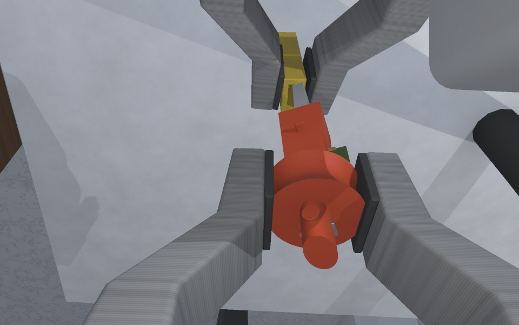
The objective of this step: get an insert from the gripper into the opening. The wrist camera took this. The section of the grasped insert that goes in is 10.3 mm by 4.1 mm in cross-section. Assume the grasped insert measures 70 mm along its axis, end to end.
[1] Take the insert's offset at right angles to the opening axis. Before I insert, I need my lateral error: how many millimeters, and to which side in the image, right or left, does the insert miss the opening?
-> 3.1 mm, right

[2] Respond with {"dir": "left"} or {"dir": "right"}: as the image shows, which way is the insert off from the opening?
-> {"dir": "right"}

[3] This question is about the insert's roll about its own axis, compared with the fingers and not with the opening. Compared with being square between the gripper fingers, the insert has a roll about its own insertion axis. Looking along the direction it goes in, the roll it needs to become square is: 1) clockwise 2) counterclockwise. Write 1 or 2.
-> 1

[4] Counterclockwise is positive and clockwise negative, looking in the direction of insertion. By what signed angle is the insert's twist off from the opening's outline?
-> +21°

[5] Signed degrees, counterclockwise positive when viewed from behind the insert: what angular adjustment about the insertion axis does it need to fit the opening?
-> -21

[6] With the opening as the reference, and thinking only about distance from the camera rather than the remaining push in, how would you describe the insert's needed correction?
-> Further from the camera

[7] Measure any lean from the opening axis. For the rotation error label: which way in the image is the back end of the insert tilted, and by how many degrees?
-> Left, 2°

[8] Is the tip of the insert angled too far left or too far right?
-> Too far right
